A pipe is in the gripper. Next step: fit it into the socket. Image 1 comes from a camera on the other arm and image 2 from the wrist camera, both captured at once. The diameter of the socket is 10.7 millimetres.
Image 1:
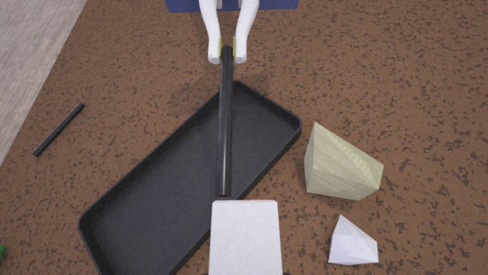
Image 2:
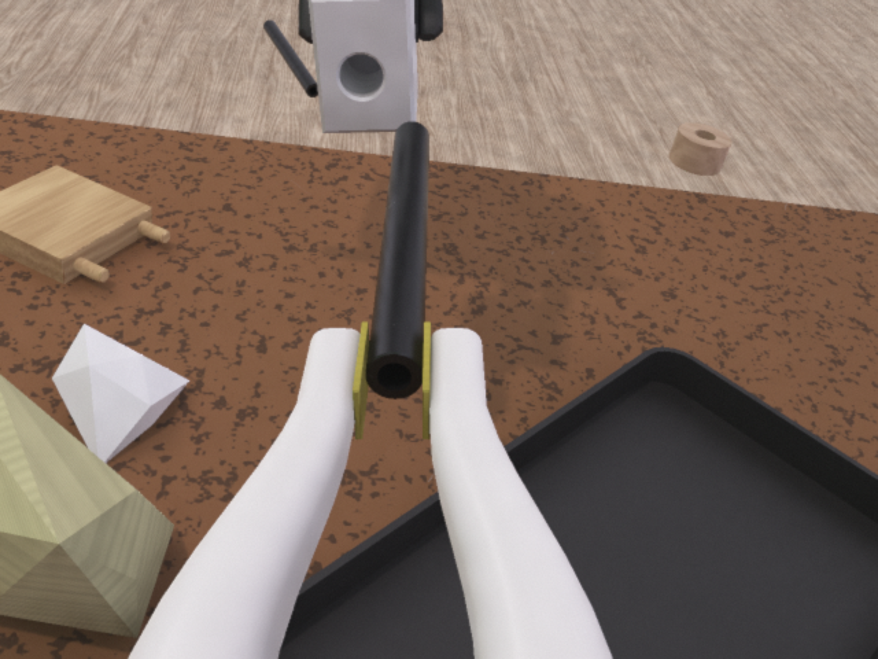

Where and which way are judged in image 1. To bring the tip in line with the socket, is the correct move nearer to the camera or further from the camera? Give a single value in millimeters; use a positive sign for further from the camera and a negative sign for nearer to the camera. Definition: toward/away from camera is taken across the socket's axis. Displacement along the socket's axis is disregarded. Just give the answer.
-13.4

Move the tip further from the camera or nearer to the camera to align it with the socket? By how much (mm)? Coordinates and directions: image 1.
13.4 mm nearer

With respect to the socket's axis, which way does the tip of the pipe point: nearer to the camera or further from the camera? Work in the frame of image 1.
Further

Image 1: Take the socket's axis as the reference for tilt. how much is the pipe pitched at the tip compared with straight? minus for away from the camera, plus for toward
-2°

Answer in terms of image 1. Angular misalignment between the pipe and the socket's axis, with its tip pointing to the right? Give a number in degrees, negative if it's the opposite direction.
0

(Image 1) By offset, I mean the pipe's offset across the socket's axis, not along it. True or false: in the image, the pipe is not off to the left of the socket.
False
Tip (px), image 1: (223, 195)
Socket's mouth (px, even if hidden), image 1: (246, 207)
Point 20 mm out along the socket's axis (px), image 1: (246, 164)
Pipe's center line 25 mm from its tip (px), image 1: (224, 150)
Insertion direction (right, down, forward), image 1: [0.01, 0.90, -0.43]
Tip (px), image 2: (412, 138)
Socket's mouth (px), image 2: (361, 77)
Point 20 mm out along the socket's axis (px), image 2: (354, 106)
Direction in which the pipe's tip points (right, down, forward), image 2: [0.00, -0.54, 0.84]
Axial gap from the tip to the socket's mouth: 7.6 mm
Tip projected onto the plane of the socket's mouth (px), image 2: (412, 126)
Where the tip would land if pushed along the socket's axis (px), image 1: (222, 211)
